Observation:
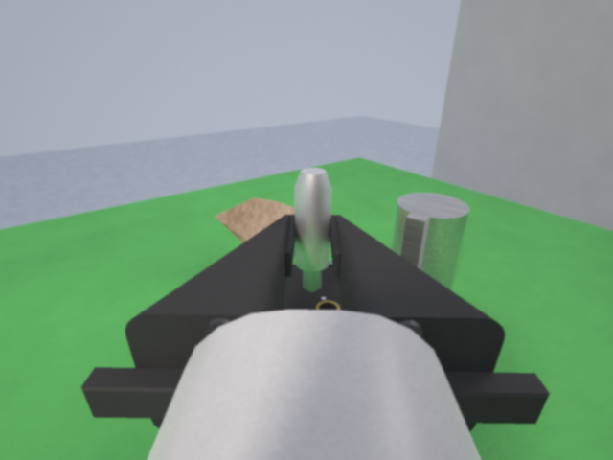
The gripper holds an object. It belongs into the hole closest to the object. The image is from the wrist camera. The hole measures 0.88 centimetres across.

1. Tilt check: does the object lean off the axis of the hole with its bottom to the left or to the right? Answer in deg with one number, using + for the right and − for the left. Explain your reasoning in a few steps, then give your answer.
Bottom at (311, 288)
50 mm back along its center line: (313, 185)
If it were straight, that would be at (313, 185)
The difference has a component of 0.0 px to the right
At about 2.5 px/mm, that's 0.0 / 2.5 = 0.0 mm
Its back end leans asin(0.0 / 50) = 0° that way
Answer: 0
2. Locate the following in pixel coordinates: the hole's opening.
(328, 308)
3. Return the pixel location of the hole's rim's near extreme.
(328, 314)
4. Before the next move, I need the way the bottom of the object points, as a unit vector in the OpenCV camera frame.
[0.00, 0.90, 0.44]
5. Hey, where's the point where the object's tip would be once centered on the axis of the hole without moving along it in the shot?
(328, 291)
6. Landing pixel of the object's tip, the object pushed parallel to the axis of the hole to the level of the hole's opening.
(311, 304)
